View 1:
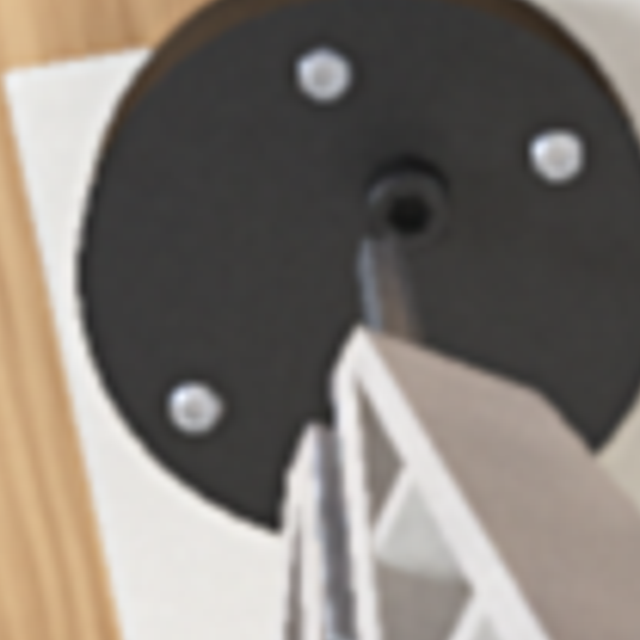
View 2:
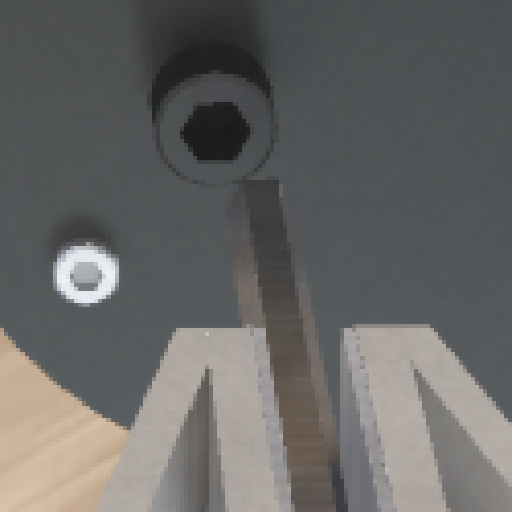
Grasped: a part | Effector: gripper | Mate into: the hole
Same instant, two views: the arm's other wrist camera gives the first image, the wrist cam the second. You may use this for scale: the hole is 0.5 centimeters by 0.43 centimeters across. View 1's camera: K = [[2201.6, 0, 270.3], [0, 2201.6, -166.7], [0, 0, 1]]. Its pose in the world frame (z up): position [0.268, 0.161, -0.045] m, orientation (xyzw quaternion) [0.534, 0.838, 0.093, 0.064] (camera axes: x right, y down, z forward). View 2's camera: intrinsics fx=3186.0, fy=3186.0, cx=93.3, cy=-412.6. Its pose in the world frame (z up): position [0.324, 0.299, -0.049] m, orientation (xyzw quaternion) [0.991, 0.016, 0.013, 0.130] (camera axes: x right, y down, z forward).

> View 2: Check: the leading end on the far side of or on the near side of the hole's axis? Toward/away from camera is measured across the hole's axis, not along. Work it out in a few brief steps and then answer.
View 2: leading end at (258, 205), hole at (215, 132)
View 1: leading end at (382, 256), hole at (409, 215)
Let g be the gap along the axis, d the offset away from view 2's camera, and s the offset to the right in view 2
s ≈ 2.1 mm
In view 2 it looks 5.0 mm out along the axis: 0.42 g + 0.91 d - 0.01 s = 5.0
In view 1 it looks 3.5 mm out along the axis: 0.39 g - 0.35 d + 0.85 s = 3.5
Solving: g = 6.6 mm, d = 2.5 mm
Answer: far side

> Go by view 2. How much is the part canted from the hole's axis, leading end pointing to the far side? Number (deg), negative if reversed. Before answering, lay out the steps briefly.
Leading end at (258, 205)
30 mm back along its center line: (295, 427)
If it were straight, that would be at (296, 440)
The difference has a component of 13.0 px to the near side
At about 15.8 px/mm, that's 13.0 / 15.8 = 0.8 mm
Its tail end leans asin(0.8 / 30) = 2° that way, so its leading end points to the far side
Answer: +2
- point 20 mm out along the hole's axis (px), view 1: (422, 303)
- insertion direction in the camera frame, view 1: [0.01, -0.22, 0.97]
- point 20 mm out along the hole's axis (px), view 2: (234, 270)
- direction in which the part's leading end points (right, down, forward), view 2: [-0.02, -0.23, 0.97]
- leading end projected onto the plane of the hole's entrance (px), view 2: (251, 162)
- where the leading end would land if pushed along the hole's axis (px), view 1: (379, 229)
